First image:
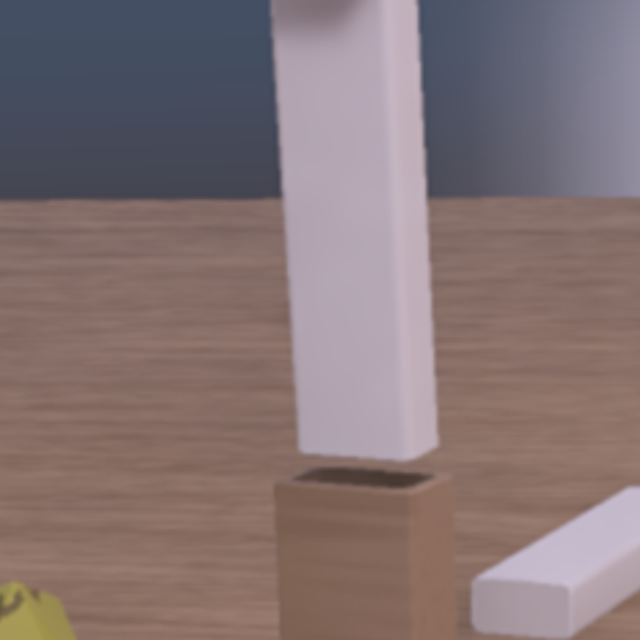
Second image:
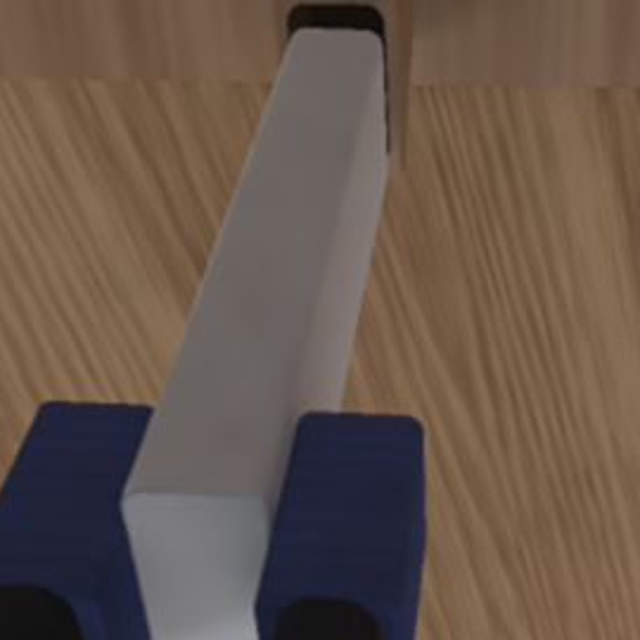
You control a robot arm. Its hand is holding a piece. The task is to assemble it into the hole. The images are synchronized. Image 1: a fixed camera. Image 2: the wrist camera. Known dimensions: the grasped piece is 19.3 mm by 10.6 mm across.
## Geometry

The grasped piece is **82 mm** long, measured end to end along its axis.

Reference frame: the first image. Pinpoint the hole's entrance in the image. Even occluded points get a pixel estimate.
x=363, y=477
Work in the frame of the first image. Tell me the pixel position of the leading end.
x=368, y=450
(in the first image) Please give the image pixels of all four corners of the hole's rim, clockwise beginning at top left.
x=286, y=480, x=322, y=465, x=441, y=474, x=406, y=489
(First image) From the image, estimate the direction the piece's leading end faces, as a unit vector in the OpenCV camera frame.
[0.06, 0.95, 0.29]
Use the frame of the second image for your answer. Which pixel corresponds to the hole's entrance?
x=340, y=88
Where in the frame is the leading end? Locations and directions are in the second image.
x=341, y=109
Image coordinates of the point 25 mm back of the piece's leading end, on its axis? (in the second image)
x=311, y=214
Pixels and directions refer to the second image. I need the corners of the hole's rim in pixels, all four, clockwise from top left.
x=285, y=2, x=384, y=4, x=390, y=166, x=299, y=165
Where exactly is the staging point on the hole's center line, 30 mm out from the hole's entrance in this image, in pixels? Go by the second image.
x=320, y=211
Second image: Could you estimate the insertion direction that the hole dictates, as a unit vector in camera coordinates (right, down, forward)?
[-0.02, -0.69, 0.73]
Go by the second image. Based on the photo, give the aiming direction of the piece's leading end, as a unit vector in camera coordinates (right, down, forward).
[0.03, -0.69, 0.73]
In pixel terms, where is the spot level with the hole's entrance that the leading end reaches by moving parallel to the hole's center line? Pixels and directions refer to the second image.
x=343, y=94
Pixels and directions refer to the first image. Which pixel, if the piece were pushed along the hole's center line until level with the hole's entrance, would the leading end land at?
x=369, y=477
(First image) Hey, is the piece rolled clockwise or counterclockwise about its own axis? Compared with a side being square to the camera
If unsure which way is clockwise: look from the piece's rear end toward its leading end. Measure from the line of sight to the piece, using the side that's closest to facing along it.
clockwise
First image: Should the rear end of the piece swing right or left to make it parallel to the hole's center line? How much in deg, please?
1.4 deg right
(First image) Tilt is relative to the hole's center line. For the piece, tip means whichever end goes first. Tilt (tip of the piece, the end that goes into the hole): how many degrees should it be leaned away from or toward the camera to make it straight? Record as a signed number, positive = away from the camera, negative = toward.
-2.9°
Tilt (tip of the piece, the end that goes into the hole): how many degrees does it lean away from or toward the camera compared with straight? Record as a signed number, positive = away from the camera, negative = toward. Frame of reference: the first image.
2.9°
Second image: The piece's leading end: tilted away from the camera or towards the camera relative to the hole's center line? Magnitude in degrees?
0.8 deg towards
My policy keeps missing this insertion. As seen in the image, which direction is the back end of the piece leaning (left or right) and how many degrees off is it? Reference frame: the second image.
Left, 3.1 degrees
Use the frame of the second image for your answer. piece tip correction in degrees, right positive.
-3.1
